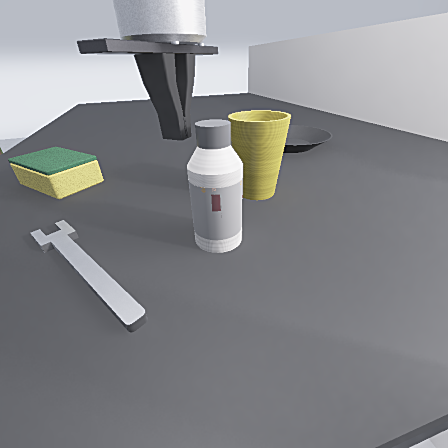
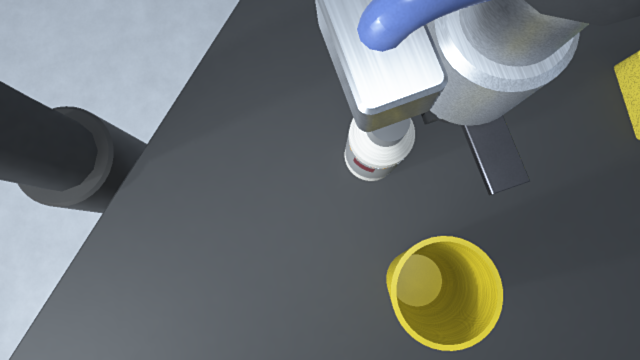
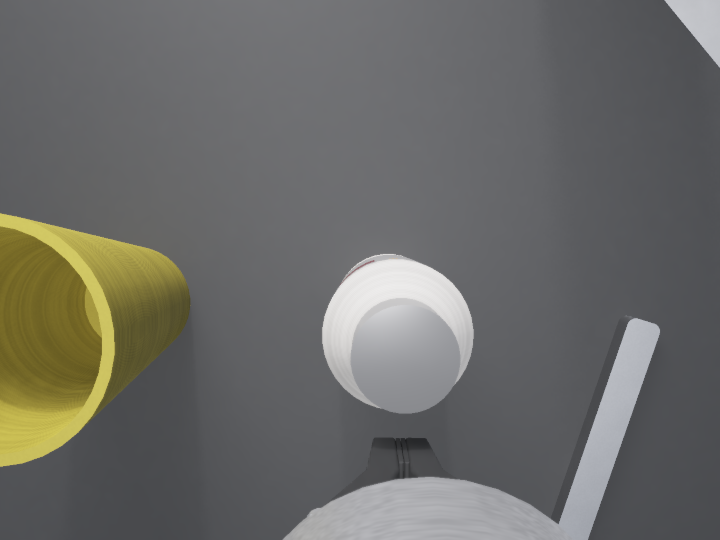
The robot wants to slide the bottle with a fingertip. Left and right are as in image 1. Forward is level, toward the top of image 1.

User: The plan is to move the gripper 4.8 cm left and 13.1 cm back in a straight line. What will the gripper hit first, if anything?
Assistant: Nothing
